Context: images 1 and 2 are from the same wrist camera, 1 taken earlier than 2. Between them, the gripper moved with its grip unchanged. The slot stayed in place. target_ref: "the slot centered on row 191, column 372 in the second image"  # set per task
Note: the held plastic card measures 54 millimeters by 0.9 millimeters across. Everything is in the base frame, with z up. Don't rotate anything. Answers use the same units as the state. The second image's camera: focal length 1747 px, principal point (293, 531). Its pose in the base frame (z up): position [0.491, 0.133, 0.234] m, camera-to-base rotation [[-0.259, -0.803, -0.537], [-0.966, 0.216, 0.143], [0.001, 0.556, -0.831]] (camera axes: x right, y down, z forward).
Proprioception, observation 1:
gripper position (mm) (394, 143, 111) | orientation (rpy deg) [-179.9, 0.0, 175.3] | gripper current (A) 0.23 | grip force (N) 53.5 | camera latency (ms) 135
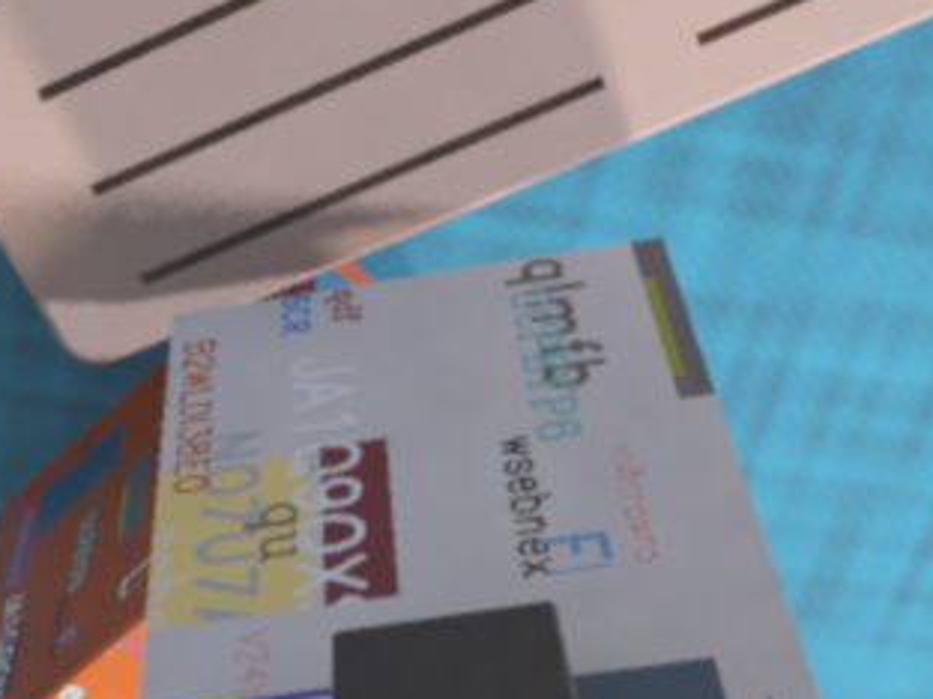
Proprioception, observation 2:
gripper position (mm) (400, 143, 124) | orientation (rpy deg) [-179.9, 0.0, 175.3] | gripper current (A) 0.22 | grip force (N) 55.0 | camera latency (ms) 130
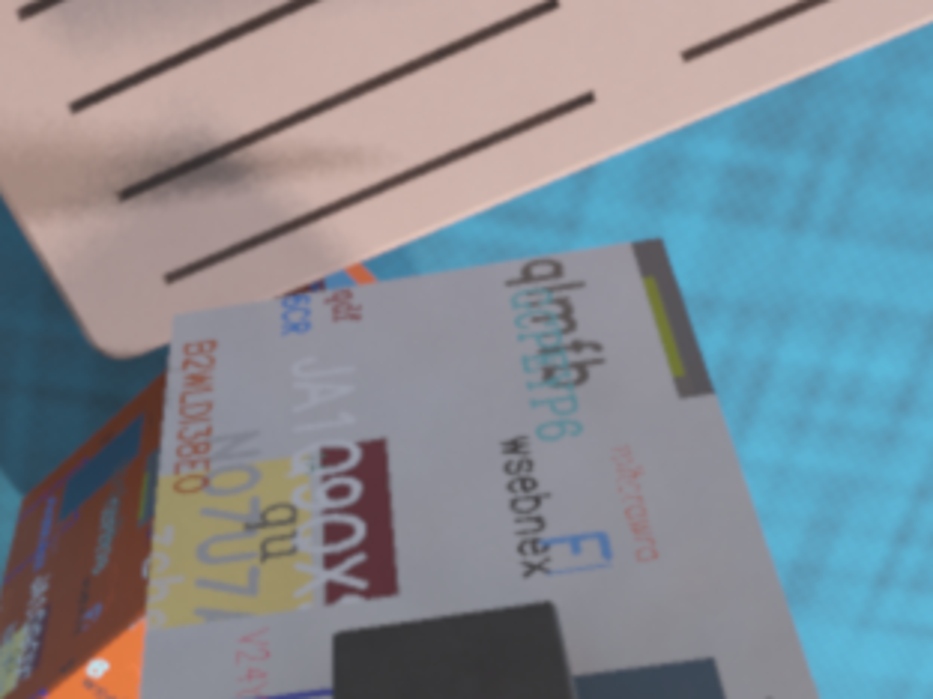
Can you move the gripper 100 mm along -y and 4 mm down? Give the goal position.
(400, 43, 120)
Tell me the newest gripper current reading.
0.22 A
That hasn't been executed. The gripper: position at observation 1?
(394, 143, 111)
